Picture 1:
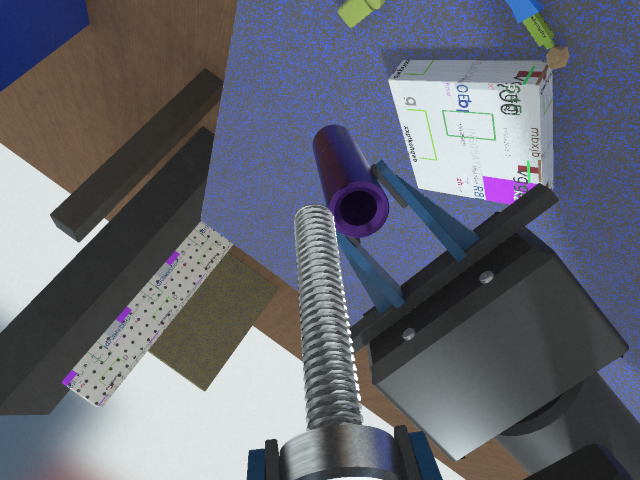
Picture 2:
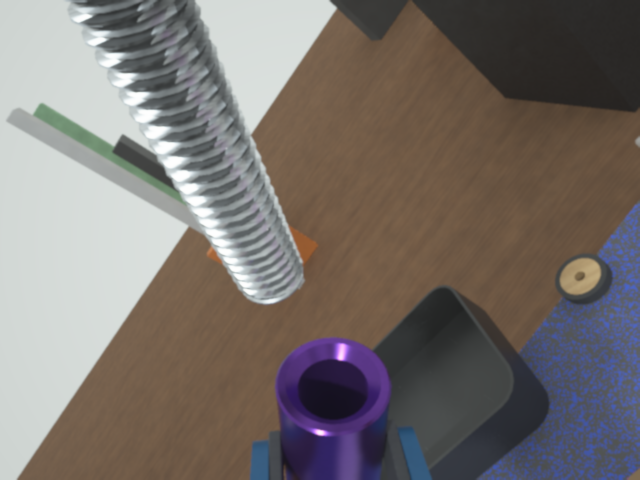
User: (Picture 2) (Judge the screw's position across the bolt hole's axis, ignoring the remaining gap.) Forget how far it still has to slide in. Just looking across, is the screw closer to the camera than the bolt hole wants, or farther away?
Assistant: farther away

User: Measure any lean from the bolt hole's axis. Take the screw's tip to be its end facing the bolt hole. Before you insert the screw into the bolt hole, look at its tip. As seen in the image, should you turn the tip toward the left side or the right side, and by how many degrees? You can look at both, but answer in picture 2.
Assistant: The left side, 11 degrees

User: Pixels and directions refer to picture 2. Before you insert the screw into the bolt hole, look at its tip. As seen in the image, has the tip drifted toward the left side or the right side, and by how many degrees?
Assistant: The right side, 11 degrees

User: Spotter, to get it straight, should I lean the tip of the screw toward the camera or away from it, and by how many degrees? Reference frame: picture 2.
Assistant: Toward the camera, 14°

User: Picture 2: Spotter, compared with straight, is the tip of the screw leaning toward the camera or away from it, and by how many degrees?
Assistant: Away from the camera, 14°

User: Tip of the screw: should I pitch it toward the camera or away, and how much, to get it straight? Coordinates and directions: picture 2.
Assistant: Toward, 14°

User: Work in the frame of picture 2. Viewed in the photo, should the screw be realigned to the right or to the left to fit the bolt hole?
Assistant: Right
